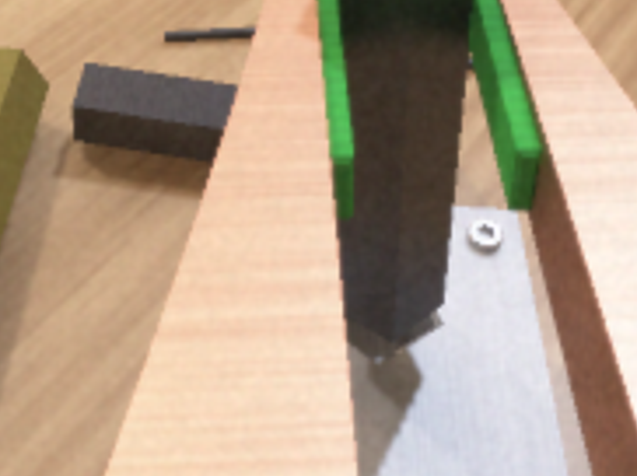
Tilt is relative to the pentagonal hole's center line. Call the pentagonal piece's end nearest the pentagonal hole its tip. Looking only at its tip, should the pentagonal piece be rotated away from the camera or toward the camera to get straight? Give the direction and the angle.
Toward the camera, 2°

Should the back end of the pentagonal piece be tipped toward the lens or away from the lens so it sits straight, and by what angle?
Away from the lens, 2°

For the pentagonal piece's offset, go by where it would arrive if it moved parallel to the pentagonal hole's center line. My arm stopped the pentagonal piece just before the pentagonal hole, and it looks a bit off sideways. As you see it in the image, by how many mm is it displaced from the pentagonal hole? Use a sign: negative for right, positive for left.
-1.1 mm

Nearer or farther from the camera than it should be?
nearer

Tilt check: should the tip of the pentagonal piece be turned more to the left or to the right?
left
